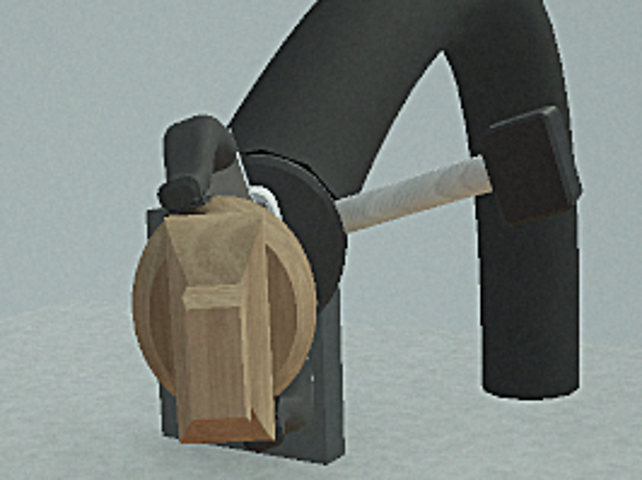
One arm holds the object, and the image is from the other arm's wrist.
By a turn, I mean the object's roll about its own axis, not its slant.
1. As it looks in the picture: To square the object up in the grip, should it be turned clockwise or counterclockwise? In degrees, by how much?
16 deg counterclockwise

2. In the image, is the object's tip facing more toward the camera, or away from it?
toward

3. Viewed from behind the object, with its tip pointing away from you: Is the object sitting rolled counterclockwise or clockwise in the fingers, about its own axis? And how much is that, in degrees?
16 deg counterclockwise
